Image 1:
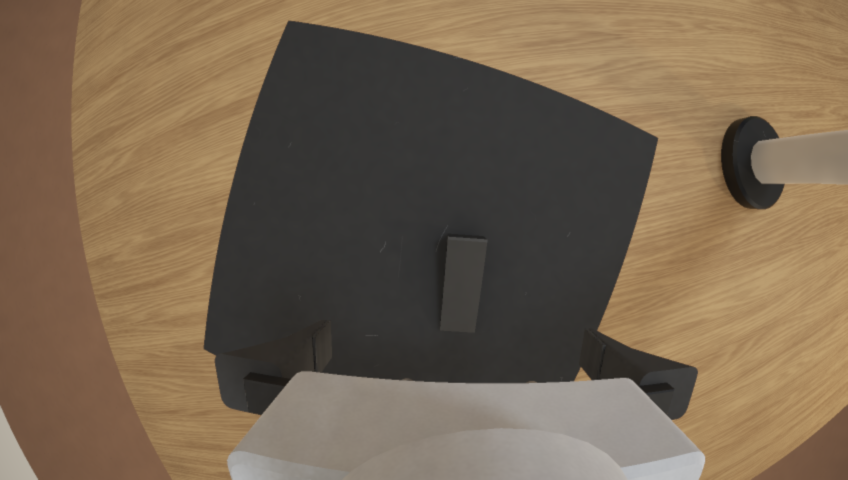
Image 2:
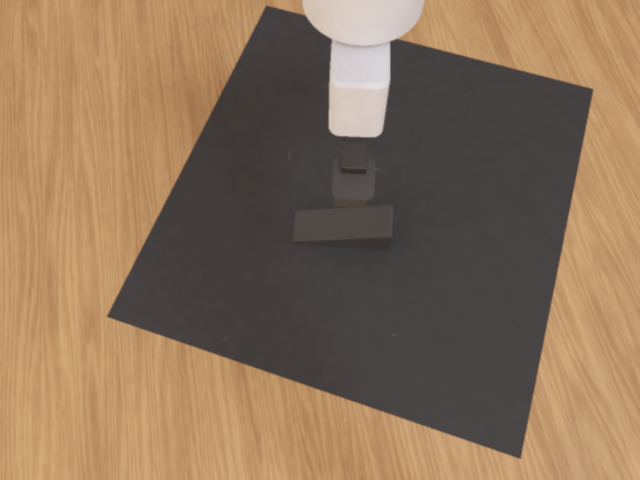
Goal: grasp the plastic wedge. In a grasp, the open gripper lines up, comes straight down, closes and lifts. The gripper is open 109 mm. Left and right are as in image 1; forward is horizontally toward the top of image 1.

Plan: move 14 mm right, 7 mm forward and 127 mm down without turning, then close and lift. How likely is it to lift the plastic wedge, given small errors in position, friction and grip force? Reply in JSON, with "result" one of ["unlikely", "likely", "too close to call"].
{"result": "likely"}

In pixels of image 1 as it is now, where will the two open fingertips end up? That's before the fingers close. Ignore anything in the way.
(397, 268) and (539, 273)

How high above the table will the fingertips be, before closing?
5 mm

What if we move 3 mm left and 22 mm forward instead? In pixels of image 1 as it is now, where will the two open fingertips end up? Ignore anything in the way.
(321, 290) and (580, 299)

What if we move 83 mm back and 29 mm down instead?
(358, 448) and (542, 453)

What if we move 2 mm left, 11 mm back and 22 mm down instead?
(340, 343) and (559, 350)

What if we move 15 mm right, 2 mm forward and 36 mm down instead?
(378, 311) and (583, 316)

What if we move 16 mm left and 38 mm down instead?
(324, 311) and (528, 320)

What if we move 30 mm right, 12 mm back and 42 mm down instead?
(409, 333) and (600, 335)

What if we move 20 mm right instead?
(377, 341) and (620, 343)

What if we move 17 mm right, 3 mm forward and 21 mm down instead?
(377, 319) and (598, 323)
